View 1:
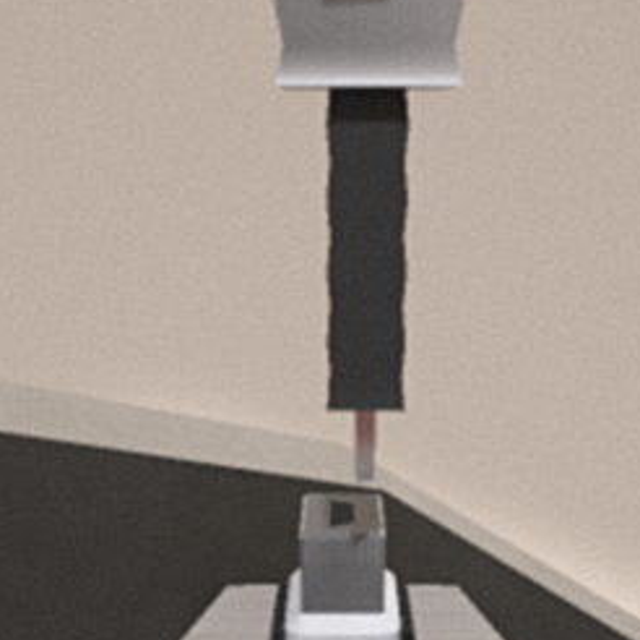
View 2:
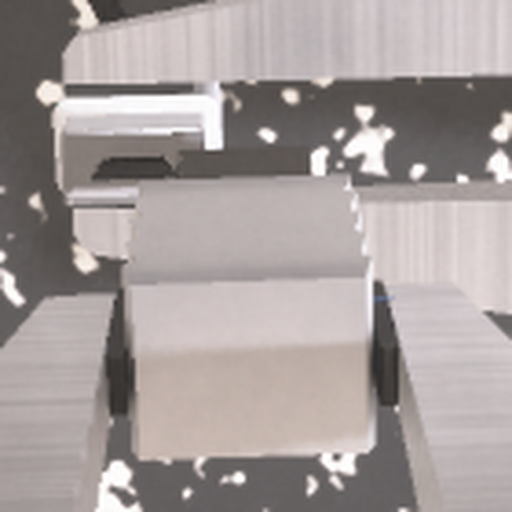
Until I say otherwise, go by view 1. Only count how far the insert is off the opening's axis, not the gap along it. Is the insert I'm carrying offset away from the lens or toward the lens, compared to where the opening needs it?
It's offset toward the lens.
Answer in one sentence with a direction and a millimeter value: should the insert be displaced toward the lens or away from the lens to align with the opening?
It should be displaced 11.7 mm away from the lens.
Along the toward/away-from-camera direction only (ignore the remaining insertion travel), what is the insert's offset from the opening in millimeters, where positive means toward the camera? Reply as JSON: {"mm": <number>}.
{"mm": 11.7}
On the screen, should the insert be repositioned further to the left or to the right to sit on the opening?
It should be repositioned further to the left.
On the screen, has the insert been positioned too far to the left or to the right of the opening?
It has been positioned too far to the right.
